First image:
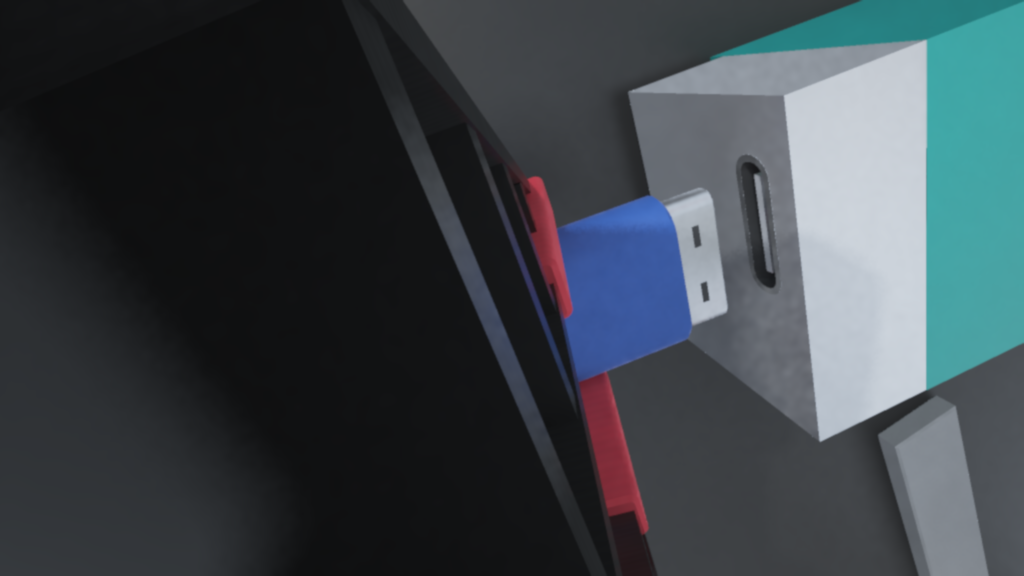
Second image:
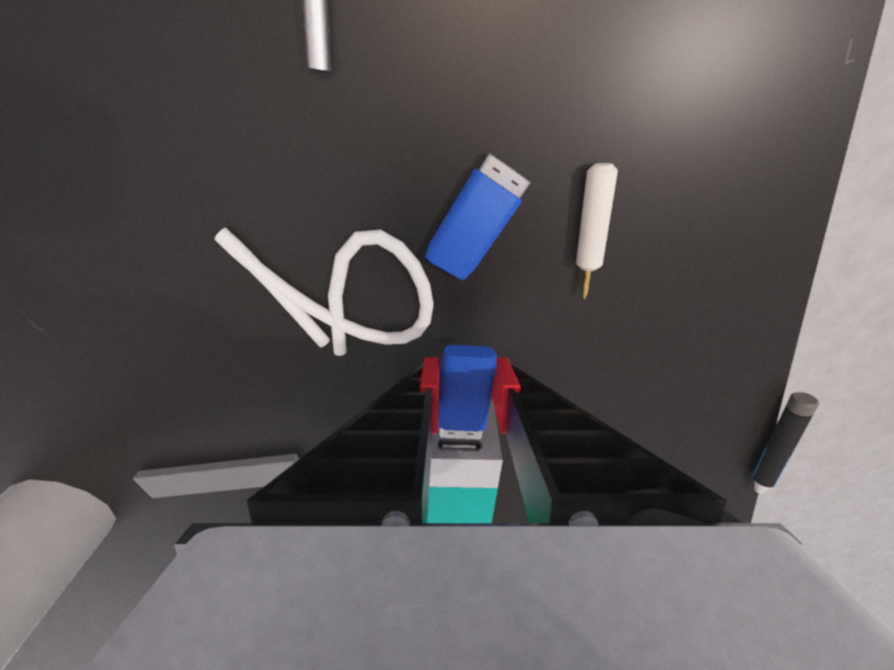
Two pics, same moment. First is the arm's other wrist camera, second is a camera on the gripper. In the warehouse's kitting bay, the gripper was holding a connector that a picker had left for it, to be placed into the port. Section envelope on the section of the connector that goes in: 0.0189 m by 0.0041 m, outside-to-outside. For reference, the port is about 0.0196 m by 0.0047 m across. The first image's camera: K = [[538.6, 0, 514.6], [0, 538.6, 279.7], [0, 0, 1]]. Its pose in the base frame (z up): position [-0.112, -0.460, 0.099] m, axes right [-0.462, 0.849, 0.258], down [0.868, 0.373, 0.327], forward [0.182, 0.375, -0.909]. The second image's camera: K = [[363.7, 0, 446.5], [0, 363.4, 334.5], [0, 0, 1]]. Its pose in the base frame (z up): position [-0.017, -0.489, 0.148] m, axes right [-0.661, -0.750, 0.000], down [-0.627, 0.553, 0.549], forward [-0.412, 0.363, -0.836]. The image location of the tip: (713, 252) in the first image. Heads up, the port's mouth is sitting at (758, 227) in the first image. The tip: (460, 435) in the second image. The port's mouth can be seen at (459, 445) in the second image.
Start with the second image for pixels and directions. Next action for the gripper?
Shift the connector 1.5 mm farther from the camera. Then guide it straight in.
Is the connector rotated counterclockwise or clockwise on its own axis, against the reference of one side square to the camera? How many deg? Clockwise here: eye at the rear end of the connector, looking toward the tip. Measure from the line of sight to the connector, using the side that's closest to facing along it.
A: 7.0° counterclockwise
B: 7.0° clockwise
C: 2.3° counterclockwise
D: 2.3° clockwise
A
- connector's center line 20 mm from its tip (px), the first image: (579, 303)
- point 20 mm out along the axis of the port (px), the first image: (633, 280)
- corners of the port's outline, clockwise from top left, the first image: (738, 160), (761, 164), (777, 291), (756, 281)
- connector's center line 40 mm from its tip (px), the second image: (469, 361)
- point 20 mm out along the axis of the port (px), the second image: (461, 413)
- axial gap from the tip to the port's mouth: 8.5 mm
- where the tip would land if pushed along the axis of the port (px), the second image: (459, 448)
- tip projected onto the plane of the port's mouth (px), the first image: (766, 230)
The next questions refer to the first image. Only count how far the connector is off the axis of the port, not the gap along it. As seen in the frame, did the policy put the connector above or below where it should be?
Below
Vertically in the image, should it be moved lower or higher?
Higher
